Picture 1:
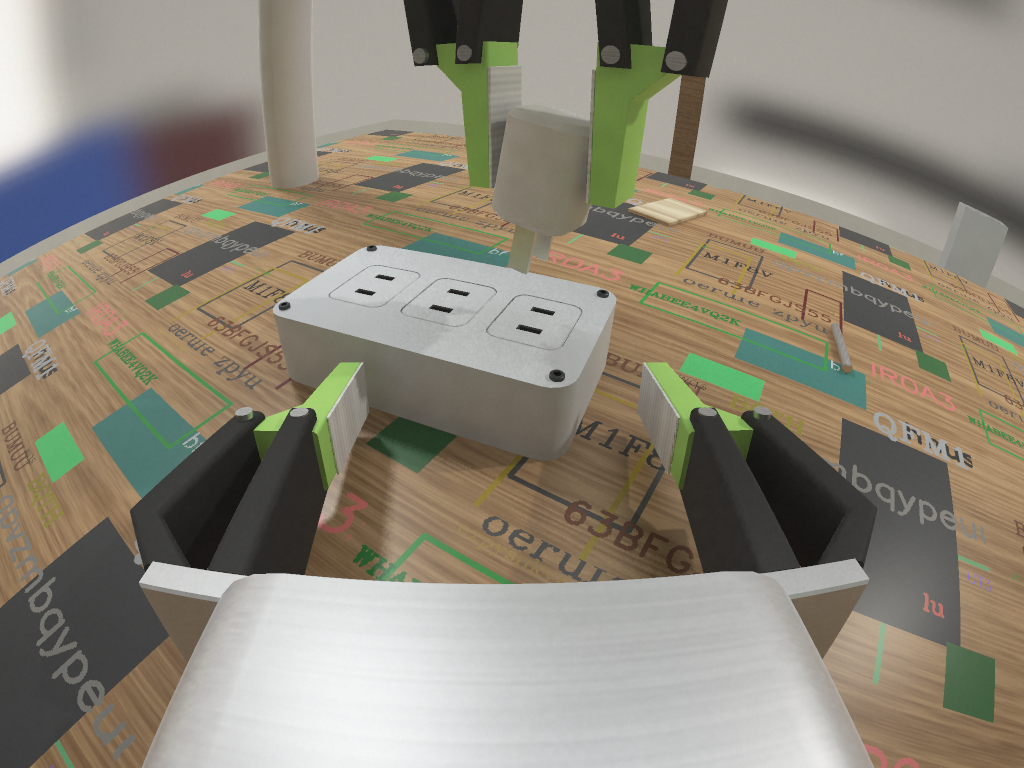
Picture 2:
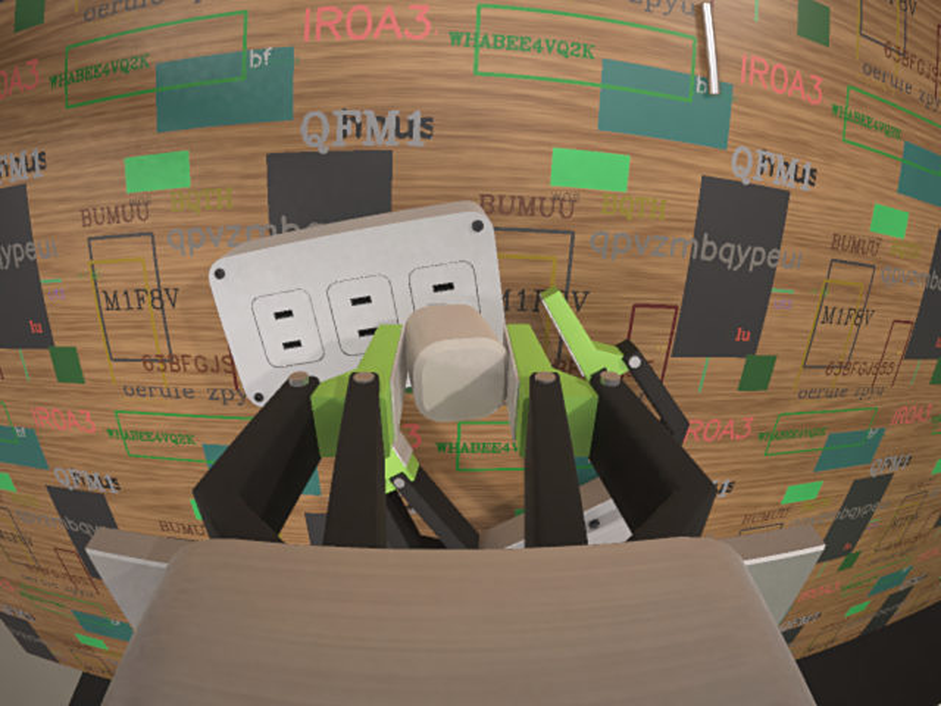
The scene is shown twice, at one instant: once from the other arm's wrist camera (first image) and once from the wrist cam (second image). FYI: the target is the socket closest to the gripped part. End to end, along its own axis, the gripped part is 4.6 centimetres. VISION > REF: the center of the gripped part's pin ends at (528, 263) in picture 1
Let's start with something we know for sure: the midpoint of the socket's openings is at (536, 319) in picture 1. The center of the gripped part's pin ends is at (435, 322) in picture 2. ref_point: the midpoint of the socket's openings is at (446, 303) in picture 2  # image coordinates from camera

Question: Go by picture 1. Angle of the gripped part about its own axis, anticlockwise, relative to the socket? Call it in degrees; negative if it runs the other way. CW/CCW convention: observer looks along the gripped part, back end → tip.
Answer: -8

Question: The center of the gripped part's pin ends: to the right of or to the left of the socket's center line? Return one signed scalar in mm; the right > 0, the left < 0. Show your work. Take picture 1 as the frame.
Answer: Tip at (528, 263), socket at (536, 319)
Gap along the axis ≈ 18.6 mm
Pushed straight in, it lands at (525, 316)
Its miss has a component of 11.5 px to the left
Scale that way ≈ 3.13 px/mm
Offset = 11.5 / 3.13 = 3.7 mm
Answer: -3.7

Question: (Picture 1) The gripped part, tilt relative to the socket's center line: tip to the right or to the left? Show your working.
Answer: Tip at (528, 263)
30 mm back along its center line: (548, 170)
If it were straight, that would be at (533, 167)
The difference has a component of 14.9 px to the right
At about 3.62 px/mm, that's 14.9 / 3.62 = 4.1 mm
Its back end leans asin(4.1 / 30) = 8° that way, so its tip points to the left
Answer: left

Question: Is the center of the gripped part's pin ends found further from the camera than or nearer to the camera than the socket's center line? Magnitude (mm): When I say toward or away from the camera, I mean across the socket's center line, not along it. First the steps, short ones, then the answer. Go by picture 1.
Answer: Picture 1: tip at (528, 263), socket at (536, 319)
Picture 2: tip at (435, 322), socket at (446, 303)
Let g be the gap along the axis, d the offset away from picture 1's camera, and s the offset to the right in picture 1
s ≈ -3.7 mm
In picture 1 it looks 16.8 mm out along the axis: 0.87 g + 0.5 d + 0.01 s = 16.8
In picture 2 it looks 6.1 mm out along the axis: 0.33 g - 0.87 d - 0.36 s = 6.1
Solving: g = 18.5 mm, d = 1.5 mm
Answer: further, 1.5 mm
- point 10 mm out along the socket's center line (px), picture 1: (538, 292)
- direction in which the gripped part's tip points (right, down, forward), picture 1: [-0.18, 0.74, 0.65]
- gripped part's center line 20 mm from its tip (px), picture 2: (446, 345)
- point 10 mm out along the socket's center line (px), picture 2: (446, 313)
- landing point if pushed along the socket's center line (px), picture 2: (435, 304)

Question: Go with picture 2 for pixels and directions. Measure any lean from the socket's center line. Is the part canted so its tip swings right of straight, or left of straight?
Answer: Left

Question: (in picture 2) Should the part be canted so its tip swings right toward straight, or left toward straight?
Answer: Right
